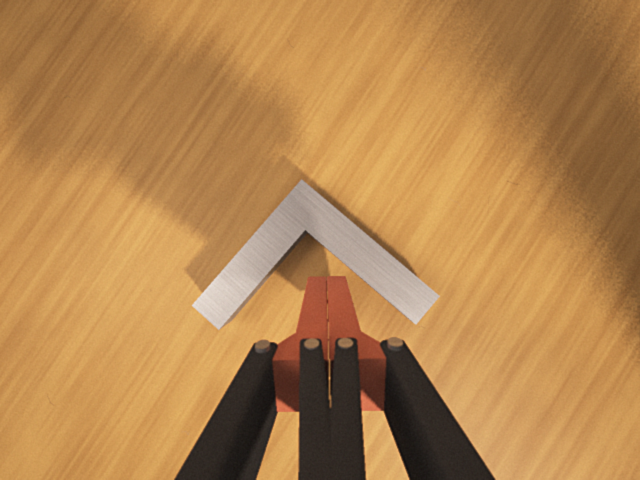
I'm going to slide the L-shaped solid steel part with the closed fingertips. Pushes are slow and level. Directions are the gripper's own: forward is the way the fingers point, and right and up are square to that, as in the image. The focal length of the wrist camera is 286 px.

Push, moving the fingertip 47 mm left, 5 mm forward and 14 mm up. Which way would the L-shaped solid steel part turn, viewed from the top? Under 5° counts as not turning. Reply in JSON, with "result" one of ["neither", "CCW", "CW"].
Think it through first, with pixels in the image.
The push goes from [327, 294] to [233, 266].
In the image, it goes mostly left.
The center of mass is at [312, 257].
The push's line passes below the center of mass.
Pushing left, below the center of mass, turns it clockwise.
Answer: {"result": "CW"}

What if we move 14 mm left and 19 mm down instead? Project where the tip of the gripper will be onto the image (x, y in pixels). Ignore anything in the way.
[300, 328]
